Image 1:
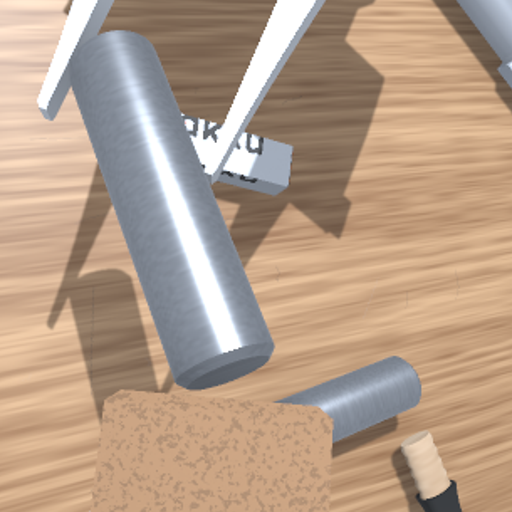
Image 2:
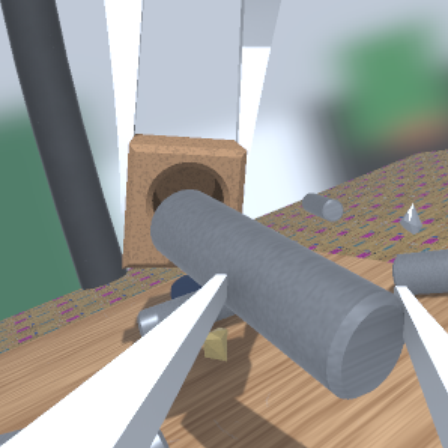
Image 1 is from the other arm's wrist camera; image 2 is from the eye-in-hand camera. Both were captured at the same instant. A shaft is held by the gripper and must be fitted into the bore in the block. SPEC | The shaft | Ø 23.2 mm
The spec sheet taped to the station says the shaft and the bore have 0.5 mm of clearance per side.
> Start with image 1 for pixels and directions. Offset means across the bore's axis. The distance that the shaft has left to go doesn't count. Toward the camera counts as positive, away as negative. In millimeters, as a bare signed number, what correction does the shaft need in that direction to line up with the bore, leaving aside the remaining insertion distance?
4.9
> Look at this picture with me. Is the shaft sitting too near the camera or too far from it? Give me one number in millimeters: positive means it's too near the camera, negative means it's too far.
-4.9 mm
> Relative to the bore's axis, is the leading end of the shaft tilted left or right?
right
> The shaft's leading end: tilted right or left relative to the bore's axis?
right
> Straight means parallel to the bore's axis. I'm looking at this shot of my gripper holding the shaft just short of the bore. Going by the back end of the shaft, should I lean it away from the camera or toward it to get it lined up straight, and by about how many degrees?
Toward the camera, 4°
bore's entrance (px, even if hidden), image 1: (215, 406)
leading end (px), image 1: (228, 373)
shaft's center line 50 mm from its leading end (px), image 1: (156, 181)
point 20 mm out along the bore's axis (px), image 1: (223, 313)
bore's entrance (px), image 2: (188, 202)
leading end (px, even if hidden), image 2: (181, 222)
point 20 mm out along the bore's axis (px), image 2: (191, 216)
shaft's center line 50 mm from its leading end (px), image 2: (271, 280)
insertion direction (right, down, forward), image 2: [-0.28, -0.12, 0.95]
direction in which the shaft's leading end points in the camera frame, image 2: [-0.65, -0.20, 0.73]
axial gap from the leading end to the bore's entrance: 7.8 mm
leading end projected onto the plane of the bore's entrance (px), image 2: (181, 216)
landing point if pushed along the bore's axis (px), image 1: (225, 409)
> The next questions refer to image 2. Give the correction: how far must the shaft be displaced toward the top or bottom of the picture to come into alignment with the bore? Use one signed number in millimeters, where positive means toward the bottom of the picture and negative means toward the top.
-4.6 mm
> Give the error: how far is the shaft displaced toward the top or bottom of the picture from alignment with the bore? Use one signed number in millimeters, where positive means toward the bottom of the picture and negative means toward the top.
+4.6 mm
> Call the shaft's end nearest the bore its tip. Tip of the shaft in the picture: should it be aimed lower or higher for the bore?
lower
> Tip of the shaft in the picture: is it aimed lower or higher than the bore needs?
higher
